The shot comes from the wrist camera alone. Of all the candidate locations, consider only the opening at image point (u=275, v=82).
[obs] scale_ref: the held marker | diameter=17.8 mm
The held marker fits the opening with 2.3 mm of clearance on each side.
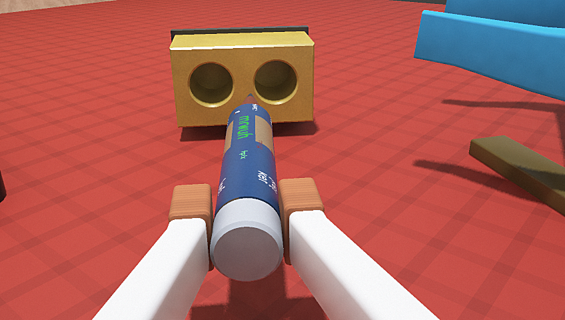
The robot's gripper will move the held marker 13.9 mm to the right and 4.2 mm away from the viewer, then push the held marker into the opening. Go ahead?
No. Tilt the held marker's back end 3.4° to the right, pivoting on its leading end. Then make that move, and guide it straight in.
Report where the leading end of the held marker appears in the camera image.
(250, 95)
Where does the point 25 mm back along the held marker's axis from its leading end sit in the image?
(250, 112)
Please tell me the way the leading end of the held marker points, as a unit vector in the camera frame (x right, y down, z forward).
[-0.05, -0.42, 0.91]
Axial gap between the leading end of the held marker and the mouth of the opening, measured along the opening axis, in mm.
23.5 mm
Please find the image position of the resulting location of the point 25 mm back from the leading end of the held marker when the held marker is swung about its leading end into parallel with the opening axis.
(253, 112)
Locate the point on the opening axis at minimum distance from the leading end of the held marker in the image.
(280, 95)
